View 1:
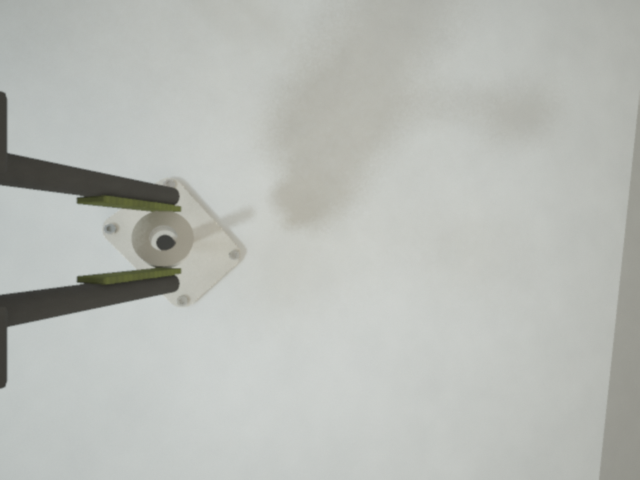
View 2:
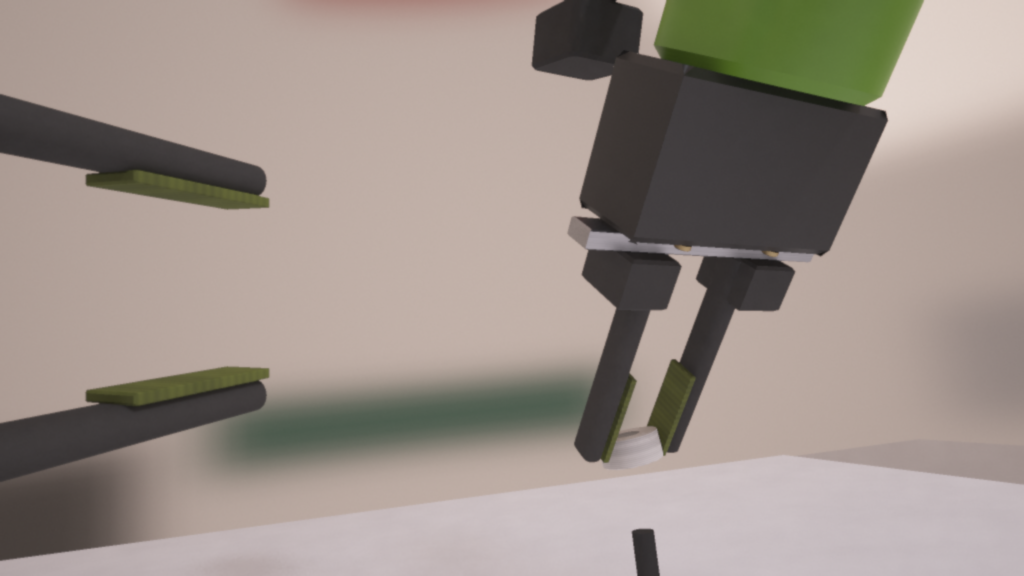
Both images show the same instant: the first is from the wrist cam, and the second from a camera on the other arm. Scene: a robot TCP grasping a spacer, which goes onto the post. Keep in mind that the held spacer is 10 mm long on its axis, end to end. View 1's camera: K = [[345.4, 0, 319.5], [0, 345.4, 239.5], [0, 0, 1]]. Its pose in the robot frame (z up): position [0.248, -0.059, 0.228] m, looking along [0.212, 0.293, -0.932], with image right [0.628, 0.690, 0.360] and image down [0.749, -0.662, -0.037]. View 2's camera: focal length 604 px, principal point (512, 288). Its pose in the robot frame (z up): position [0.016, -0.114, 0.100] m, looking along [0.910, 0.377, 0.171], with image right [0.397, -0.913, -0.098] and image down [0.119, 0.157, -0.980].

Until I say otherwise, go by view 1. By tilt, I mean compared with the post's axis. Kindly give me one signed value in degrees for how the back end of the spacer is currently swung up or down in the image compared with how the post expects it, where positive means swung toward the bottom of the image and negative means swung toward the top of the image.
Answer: -8°
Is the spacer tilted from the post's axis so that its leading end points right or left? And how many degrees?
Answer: 0°
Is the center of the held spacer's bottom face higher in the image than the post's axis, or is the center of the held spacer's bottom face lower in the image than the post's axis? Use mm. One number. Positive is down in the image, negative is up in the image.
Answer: 0.5
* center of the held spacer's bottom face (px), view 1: (164, 242)
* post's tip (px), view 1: (165, 242)
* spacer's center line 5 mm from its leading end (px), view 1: (164, 240)
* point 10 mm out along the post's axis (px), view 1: (163, 242)
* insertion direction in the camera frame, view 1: [-0.36, 0.04, 0.93]
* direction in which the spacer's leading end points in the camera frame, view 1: [-0.35, 0.18, 0.92]
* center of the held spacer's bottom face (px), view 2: (632, 461)
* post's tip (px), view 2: (642, 530)
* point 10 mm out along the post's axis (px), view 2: (638, 501)
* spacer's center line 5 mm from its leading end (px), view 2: (629, 447)
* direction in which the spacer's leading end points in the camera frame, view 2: [0.23, 0.97, -0.11]
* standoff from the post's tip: 23.8 mm
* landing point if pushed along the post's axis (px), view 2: (641, 530)
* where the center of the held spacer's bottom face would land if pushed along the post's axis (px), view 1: (167, 243)
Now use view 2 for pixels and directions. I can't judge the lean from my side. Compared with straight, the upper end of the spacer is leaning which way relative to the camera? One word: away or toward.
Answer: toward
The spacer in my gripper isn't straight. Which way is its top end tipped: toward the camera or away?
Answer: Toward the camera.
